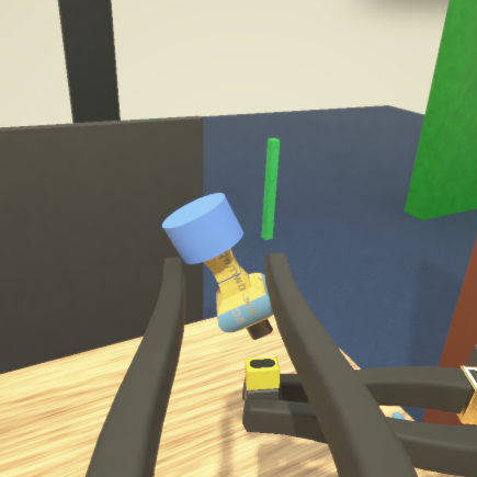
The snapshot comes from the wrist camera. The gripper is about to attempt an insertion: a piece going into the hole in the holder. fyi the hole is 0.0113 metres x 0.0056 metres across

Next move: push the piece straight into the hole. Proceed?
Not yet. Swing the piece's tail end 25 deg right, pivoting on its tip. Shift the piece 1.5 mm toward the camera. Then slide it straight in.

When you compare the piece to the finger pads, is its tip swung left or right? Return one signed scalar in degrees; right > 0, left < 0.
25
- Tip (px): x=262, y=333
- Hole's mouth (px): x=262, y=363
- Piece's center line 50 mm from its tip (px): x=208, y=236
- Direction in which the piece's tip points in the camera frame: [0.42, 0.81, 0.42]
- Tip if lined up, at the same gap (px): x=263, y=336
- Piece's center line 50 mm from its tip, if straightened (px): x=265, y=225
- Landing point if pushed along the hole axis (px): x=261, y=360
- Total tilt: 25 deg
